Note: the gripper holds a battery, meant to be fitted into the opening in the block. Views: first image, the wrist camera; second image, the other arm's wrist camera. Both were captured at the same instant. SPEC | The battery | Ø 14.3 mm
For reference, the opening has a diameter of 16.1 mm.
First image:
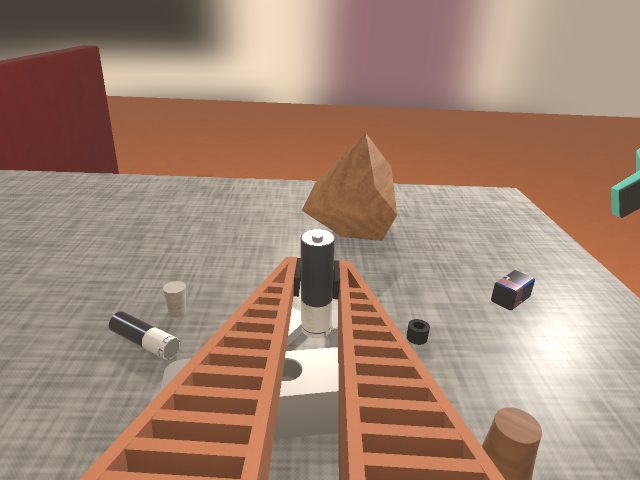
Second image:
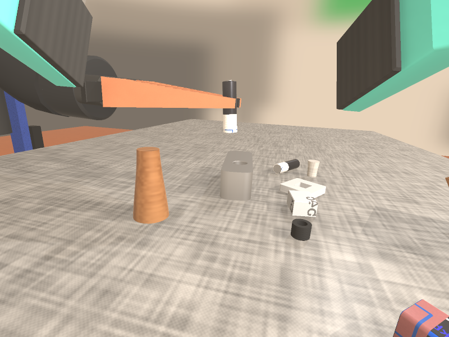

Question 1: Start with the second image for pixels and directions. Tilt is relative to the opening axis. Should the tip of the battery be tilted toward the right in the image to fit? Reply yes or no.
no

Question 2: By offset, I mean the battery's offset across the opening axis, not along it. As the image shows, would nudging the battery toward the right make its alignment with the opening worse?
No

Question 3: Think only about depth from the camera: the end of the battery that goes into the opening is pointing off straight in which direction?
Toward the camera

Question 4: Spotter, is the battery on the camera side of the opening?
Yes

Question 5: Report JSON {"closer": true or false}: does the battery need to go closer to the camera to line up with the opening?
{"closer": false}

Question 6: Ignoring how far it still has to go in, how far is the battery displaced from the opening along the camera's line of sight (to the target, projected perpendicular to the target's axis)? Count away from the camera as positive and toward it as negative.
-12.2 mm
